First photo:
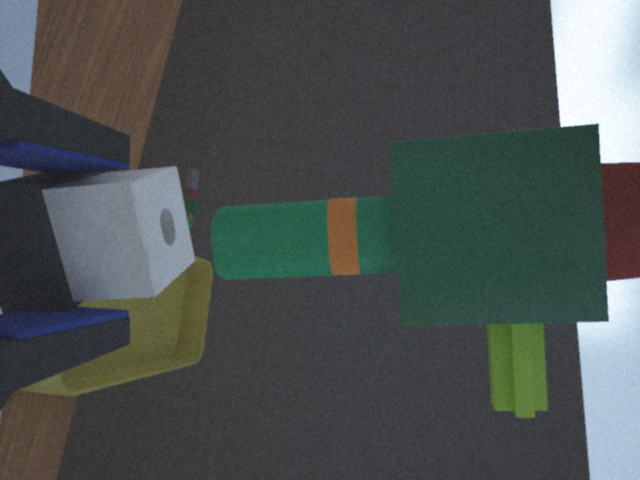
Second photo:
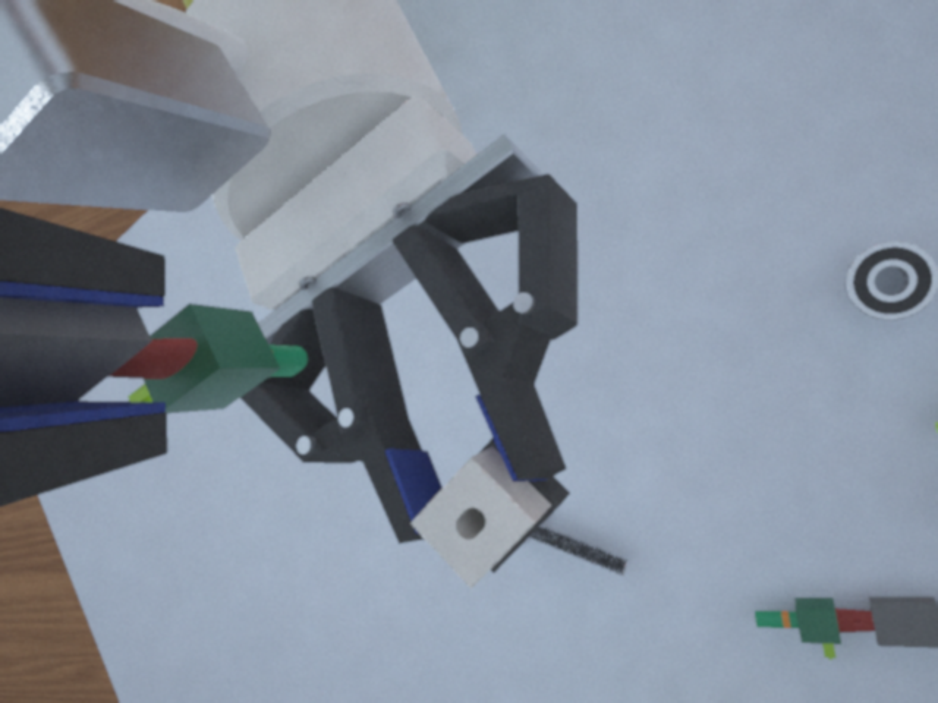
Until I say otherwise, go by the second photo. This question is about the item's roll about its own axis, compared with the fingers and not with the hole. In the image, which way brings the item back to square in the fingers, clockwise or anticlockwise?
clockwise

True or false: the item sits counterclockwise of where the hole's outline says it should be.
False.

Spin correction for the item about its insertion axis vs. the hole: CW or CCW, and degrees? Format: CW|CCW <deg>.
CCW 16

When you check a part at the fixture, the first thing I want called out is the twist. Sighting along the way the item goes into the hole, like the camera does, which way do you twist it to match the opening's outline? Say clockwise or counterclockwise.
counterclockwise

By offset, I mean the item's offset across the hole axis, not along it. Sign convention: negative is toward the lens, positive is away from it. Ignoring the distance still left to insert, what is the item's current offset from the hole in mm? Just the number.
13.4

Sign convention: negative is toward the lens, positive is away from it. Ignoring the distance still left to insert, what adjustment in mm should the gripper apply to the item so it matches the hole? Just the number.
-13.4

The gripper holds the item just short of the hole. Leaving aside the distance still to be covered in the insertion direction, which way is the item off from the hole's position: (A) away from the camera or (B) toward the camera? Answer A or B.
A

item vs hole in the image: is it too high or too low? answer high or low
high

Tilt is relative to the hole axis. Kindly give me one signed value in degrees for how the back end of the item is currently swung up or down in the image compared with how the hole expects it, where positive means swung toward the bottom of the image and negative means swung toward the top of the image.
-2°

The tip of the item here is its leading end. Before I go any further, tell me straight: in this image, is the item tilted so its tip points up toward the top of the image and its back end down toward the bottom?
No

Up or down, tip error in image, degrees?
Down 2°
